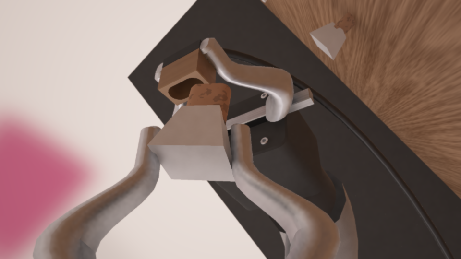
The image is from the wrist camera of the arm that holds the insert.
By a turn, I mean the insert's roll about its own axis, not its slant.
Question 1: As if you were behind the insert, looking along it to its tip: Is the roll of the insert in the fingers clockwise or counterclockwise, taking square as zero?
counterclockwise
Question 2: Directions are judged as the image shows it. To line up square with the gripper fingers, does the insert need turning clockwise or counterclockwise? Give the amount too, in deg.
clockwise, 10°
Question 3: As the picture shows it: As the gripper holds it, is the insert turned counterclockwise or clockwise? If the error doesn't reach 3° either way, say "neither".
counterclockwise
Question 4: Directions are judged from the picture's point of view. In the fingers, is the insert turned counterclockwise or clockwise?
counterclockwise
